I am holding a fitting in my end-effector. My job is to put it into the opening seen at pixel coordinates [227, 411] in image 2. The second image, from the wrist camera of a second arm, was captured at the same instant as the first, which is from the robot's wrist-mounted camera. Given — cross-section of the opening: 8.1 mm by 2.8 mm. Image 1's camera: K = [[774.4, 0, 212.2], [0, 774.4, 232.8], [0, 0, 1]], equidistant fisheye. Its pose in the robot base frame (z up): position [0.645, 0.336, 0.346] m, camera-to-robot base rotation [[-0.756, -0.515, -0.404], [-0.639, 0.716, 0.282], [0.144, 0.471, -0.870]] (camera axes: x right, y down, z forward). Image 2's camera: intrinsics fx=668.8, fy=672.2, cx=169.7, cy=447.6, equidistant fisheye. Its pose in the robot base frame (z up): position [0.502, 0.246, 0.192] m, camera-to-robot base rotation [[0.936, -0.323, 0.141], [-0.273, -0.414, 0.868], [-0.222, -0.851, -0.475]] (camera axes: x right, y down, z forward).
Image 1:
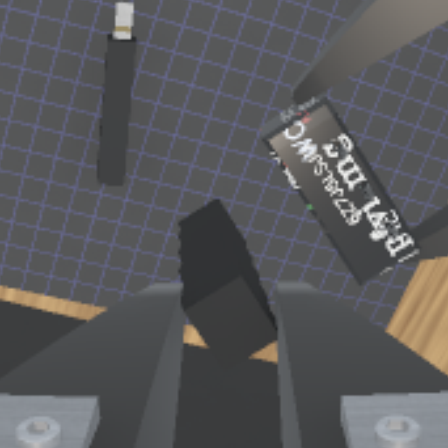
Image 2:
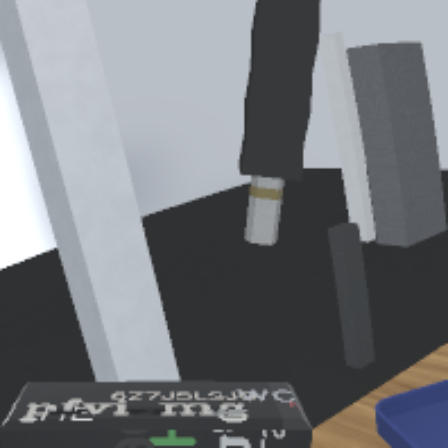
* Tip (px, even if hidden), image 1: [209, 219]
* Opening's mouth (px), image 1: [340, 148]
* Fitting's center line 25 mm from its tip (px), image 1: [213, 238]
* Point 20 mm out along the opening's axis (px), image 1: [349, 165]
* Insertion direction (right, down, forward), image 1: [0.03, -0.34, 0.94]
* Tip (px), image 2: [260, 242]
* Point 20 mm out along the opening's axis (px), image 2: [231, 311]
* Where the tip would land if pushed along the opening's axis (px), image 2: [256, 350]
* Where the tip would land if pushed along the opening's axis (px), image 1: [212, 191]
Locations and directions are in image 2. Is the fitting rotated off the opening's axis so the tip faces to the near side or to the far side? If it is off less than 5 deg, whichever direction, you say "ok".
Far side
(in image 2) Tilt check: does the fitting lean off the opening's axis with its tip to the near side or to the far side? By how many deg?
Far side, 7.7 deg
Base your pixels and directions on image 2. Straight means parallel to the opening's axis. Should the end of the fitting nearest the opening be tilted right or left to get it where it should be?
right
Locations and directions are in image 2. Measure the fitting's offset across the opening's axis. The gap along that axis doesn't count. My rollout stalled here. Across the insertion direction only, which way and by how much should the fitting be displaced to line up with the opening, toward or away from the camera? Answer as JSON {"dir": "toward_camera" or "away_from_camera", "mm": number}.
{"dir": "toward_camera", "mm": 41.6}
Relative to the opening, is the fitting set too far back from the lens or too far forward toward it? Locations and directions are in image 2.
Too far back from the lens, 41.6 mm.
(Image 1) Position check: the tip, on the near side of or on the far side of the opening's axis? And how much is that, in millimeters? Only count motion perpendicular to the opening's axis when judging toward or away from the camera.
Far side, 6.7 mm
